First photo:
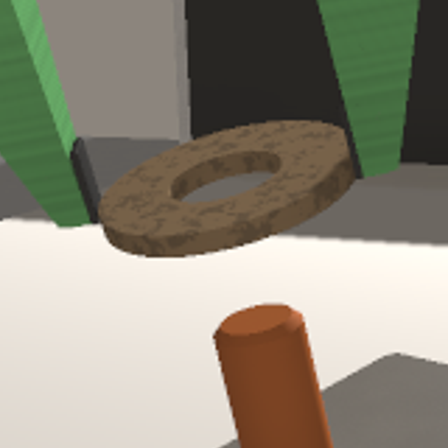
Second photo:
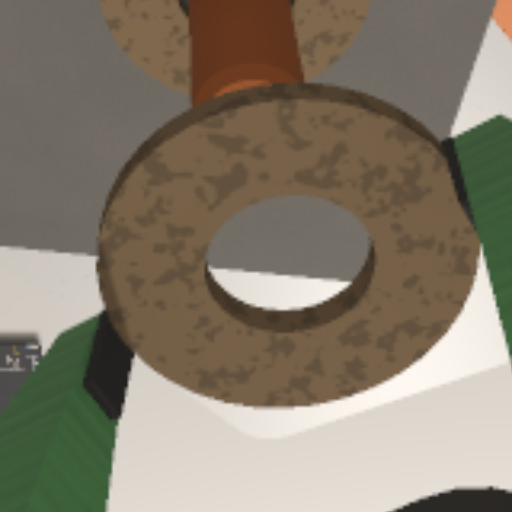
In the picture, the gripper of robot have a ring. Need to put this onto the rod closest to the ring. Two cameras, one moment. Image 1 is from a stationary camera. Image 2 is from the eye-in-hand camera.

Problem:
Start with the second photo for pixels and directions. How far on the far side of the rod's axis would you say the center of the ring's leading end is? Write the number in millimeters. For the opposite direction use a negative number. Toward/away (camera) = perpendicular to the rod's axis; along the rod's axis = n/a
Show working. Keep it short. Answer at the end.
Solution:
The second photo: leading end at (287, 244), rod at (251, 120)
The first photo: leading end at (230, 198), rod at (256, 318)
Let g be the gap along the axis, d the offset away from the second photo's camera, and s the offset to the right in the second photo
s ≈ 3.4 mm
In the second photo it looks 19.1 mm out along the axis: 0.57 g + 0.82 d - 0.01 s = 19.1
In the first photo it looks 26.3 mm out along the axis: 0.93 g + 0.29 d + 0.22 s = 26.3
Solving: g = 25.8 mm, d = 5.4 mm
Final answer: 5.4
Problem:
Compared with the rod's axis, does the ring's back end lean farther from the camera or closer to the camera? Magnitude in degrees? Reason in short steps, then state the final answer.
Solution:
Leading end at (287, 244)
10 mm back along its center line: (293, 288)
If it were straight, that would be at (293, 291)
The difference has a component of 3.4 px closer to the camera
At about 5.23 px/mm, that's 3.4 / 5.23 = 0.7 mm
Its back end leans asin(0.7 / 10) = 4° that way, so its leading end points farther from the camera
Final answer: closer, 4 degrees
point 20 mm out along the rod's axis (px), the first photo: (235, 232)
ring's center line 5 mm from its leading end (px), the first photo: (224, 176)
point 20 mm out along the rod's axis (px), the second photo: (259, 195)
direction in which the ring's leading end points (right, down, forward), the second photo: [-0.08, -0.47, 0.88]
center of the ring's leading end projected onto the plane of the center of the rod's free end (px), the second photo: (274, 144)
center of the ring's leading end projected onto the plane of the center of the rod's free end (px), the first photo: (256, 307)
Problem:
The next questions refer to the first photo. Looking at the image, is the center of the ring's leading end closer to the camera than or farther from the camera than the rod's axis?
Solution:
farther
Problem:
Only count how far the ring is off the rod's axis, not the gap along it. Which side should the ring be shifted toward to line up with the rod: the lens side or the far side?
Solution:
the lens side
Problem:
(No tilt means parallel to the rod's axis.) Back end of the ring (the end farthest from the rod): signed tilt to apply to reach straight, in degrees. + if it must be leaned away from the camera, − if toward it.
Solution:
3°
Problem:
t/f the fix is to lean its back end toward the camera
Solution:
false
